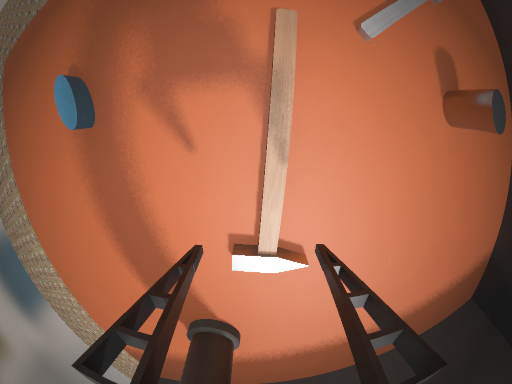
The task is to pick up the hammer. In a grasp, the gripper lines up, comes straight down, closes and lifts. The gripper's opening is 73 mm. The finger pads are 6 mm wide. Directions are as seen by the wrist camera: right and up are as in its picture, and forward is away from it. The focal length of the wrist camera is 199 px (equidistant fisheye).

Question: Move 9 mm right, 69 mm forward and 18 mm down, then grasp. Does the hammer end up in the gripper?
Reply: No.
